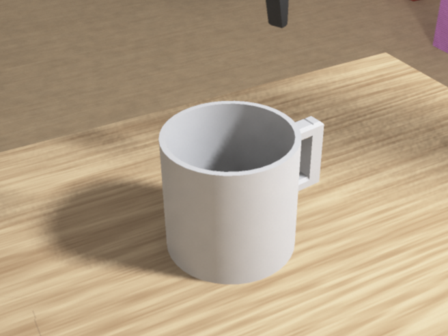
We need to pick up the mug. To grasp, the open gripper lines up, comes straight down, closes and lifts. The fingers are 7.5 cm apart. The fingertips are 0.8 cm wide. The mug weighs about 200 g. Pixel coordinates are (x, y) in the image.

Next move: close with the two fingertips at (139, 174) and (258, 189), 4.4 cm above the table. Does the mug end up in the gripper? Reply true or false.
true
